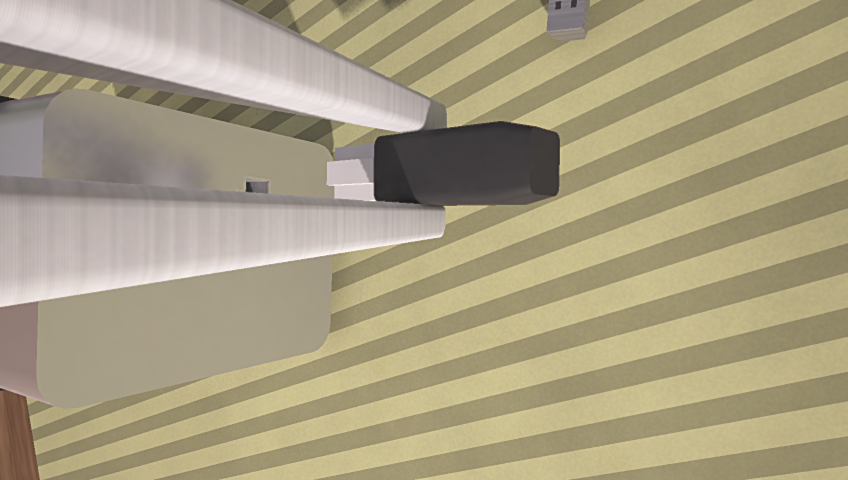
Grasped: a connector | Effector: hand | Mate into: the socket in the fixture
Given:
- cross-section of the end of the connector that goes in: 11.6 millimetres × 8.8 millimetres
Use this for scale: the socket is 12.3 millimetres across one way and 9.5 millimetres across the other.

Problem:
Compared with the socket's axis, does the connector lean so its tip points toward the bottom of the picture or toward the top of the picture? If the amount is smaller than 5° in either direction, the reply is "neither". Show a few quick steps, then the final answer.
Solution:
Tip at (345, 175)
30 mm back along its center line: (451, 168)
If it were straight, that would be at (465, 171)
The difference has a component of 2.7 px toward the top of the picture
At about 5.2 px/mm, that's 2.7 / 5.2 = 0.5 mm
Its rear end leans asin(0.5 / 30) = 1° that way, so its tip points toward the bottom of the picture
Answer: neither
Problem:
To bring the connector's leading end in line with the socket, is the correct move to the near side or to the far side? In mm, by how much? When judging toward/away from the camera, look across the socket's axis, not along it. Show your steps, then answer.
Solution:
Tip at (345, 175), socket at (256, 204)
Gap along the axis ≈ 25.3 mm
Pushed straight in, it lands at (264, 178)
Its miss has a component of 8.4 px to the far side
Scale that way ≈ 3.08 px/mm
Offset = 8.4 / 3.08 = 2.7 mm
Answer: 2.7 mm to the near side
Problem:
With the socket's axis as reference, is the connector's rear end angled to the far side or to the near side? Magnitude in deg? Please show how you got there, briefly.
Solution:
If it were straight, the connector would be seen about 52° from end-on
It's seen about 42° from end-on
Its rear end leans 52 - 42 = 10° to the near side, so its tip points to the far side
Answer: 10° to the near side
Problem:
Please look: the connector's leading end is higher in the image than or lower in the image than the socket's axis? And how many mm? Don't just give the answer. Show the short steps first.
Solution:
Tip at (345, 175), socket at (256, 204)
Gap along the axis ≈ 25.3 mm
Pushed straight in, it lands at (264, 178)
Its miss has a component of 26.6 px toward the top of the picture
Scale that way ≈ 4.1 px/mm
Offset = 26.6 / 4.1 = 6.5 mm
Answer: 6.5 mm higher
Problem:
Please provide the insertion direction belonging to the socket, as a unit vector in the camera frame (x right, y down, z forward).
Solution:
[-0.86, -0.03, 0.51]
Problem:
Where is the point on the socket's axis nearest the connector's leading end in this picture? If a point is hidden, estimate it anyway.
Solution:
(338, 205)
